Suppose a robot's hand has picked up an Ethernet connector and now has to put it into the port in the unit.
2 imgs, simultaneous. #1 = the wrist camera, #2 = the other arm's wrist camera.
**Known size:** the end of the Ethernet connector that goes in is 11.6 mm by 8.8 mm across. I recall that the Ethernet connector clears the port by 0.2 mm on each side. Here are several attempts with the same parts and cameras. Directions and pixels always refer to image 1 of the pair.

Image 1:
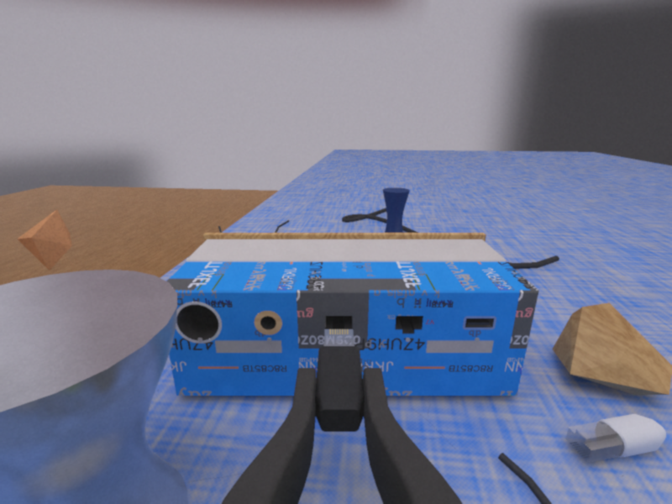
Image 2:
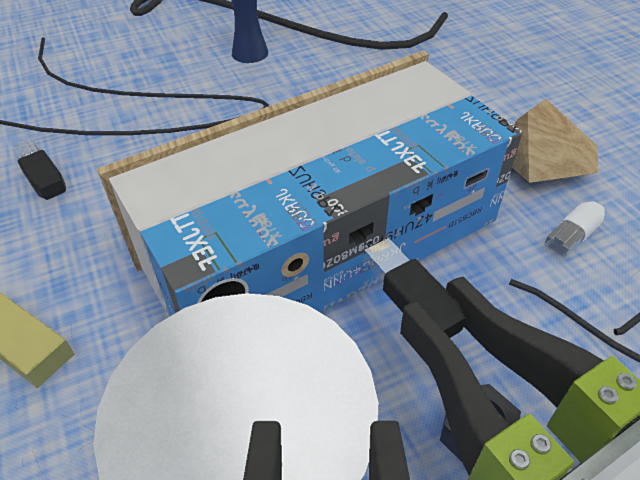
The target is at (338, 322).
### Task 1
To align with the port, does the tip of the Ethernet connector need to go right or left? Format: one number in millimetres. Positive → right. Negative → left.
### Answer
0.0
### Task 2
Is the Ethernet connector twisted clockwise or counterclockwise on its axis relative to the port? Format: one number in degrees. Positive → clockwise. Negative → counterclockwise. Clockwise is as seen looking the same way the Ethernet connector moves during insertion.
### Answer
0
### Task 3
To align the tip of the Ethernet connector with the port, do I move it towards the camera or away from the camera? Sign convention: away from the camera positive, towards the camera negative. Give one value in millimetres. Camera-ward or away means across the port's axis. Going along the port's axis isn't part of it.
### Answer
0.0
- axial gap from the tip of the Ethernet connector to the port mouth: 10.1 mm

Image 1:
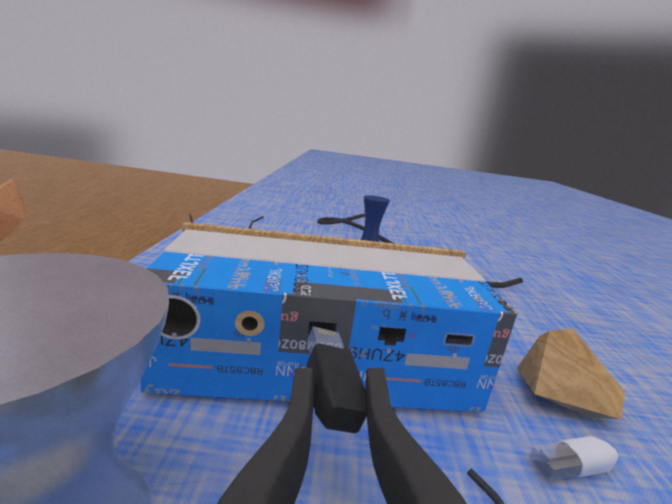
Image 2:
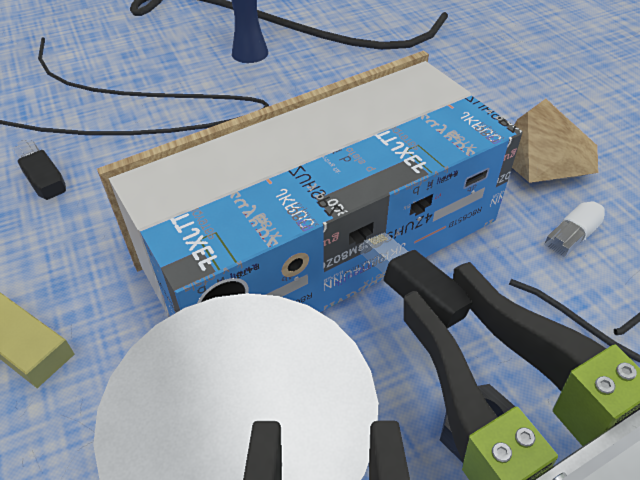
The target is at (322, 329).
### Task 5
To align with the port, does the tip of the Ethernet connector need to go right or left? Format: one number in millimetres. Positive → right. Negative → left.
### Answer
-0.3
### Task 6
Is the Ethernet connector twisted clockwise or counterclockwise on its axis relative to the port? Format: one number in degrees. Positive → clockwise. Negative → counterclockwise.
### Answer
14
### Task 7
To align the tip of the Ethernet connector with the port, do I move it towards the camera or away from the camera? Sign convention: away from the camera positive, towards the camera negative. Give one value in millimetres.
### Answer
1.5
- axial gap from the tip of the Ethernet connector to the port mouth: 7.6 mm

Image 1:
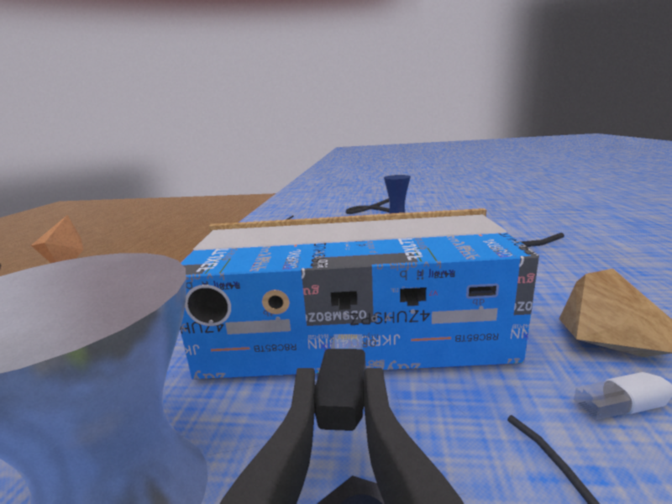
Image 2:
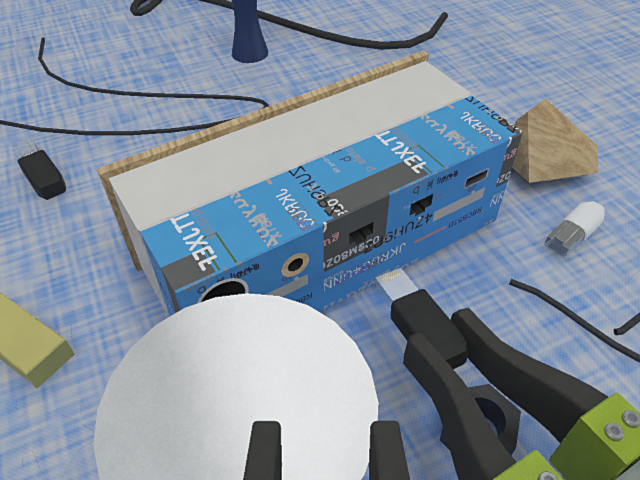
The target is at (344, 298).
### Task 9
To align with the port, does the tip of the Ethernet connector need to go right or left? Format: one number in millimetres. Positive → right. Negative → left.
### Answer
-1.0
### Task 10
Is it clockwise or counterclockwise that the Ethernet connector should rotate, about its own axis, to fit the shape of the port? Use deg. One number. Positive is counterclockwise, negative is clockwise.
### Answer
0
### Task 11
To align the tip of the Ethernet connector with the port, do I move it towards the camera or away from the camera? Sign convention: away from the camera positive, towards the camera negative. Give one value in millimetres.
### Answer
-10.6
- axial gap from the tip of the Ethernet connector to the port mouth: 18.0 mm

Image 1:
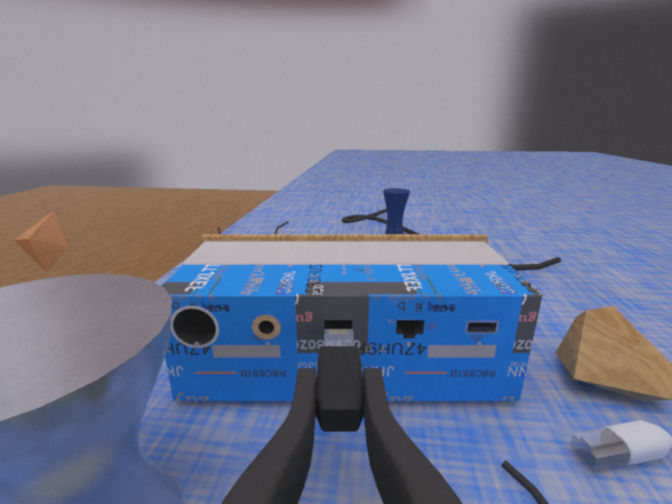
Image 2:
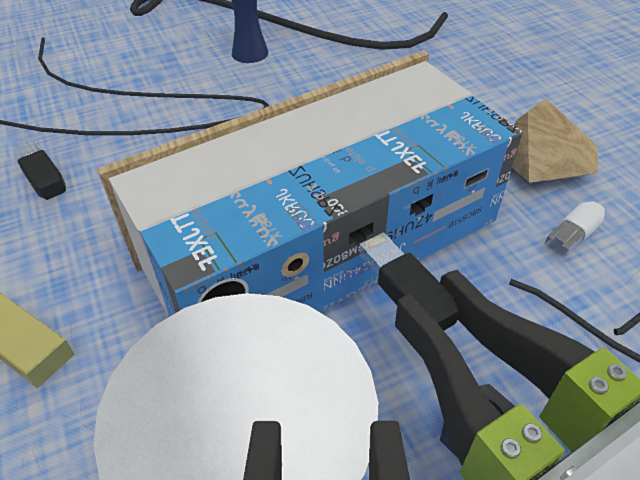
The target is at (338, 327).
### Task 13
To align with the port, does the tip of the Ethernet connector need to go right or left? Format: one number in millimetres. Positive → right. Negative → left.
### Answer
-0.2
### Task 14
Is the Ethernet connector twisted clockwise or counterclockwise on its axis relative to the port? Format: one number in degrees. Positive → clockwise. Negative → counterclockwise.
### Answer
0
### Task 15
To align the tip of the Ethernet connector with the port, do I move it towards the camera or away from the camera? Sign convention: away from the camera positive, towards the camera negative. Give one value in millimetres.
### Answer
0.0
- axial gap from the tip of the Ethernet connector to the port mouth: 6.6 mm

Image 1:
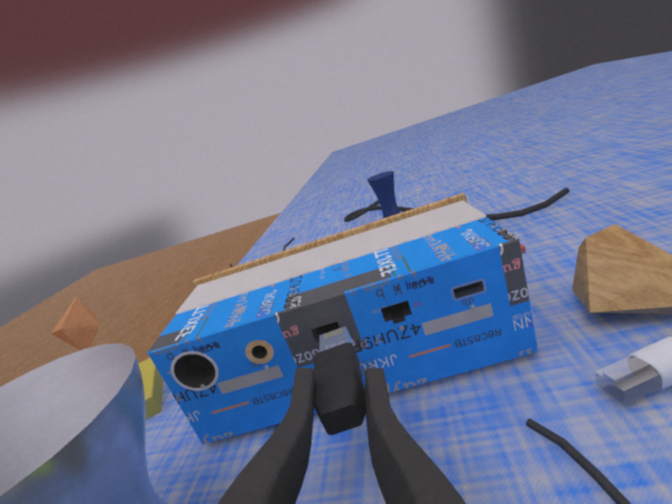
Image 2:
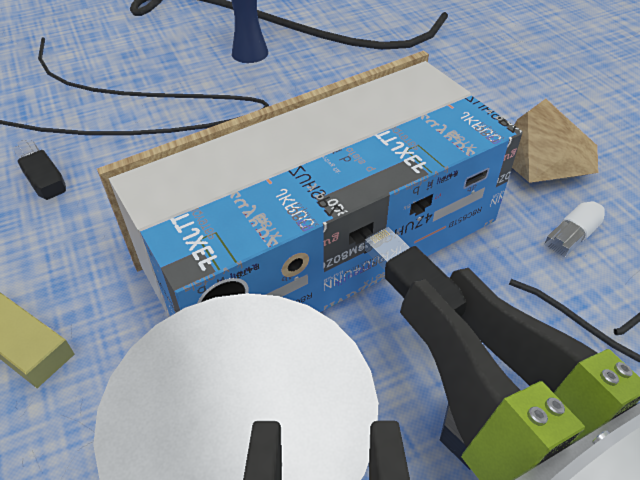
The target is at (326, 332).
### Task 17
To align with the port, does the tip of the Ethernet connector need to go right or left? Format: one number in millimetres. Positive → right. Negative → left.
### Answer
-3.7
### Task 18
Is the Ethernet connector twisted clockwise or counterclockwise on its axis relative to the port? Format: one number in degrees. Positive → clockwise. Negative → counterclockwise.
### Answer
-3
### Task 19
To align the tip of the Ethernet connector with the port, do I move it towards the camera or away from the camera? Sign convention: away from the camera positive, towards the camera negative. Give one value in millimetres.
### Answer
0.9
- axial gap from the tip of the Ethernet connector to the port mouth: 5.2 mm

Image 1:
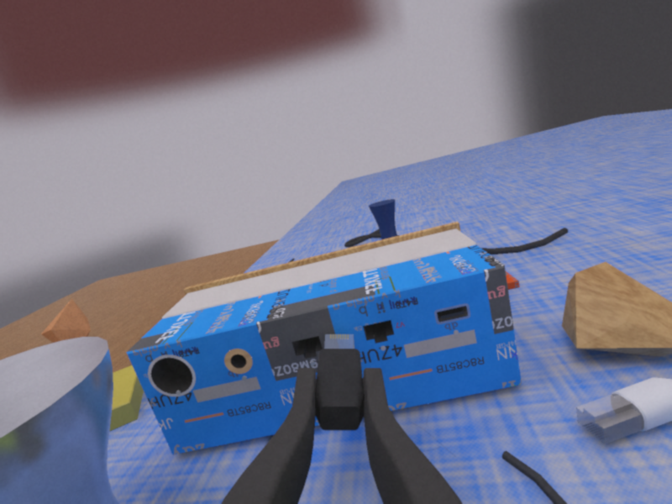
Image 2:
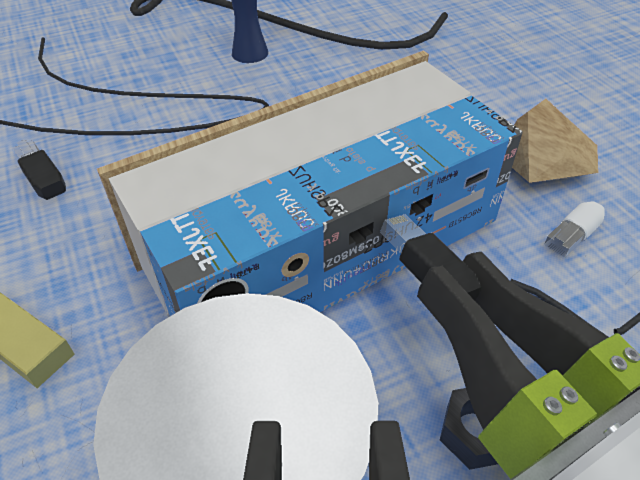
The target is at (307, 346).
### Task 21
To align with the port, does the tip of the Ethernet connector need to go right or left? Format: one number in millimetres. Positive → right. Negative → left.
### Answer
-13.1
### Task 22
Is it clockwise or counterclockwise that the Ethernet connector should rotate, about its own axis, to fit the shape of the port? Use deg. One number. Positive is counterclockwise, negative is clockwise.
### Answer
14
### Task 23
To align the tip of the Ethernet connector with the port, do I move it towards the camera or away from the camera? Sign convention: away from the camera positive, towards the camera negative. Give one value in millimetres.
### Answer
5.2
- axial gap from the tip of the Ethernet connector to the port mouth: 2.2 mm
